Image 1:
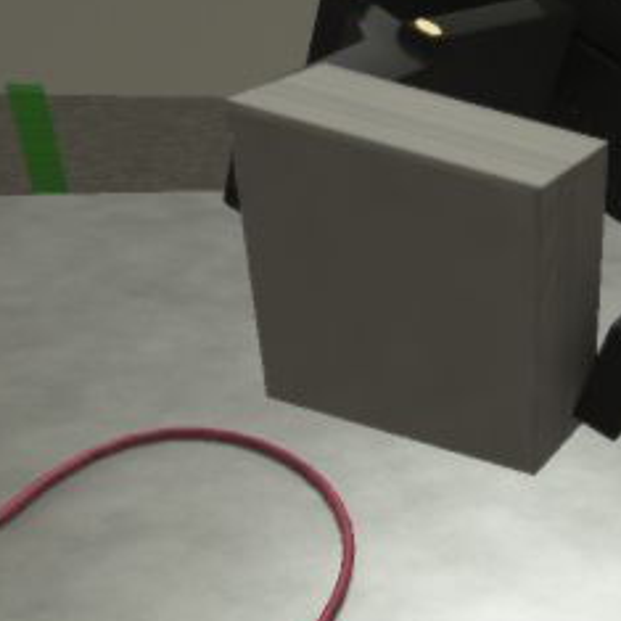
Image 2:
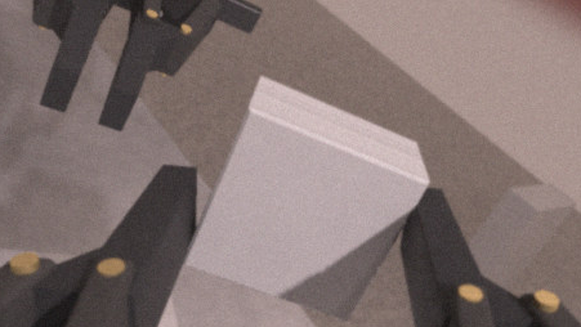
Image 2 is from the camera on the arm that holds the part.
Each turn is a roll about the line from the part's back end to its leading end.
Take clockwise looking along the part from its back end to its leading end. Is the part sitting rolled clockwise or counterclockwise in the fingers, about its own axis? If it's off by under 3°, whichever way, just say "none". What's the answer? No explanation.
clockwise
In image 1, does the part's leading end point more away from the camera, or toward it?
toward
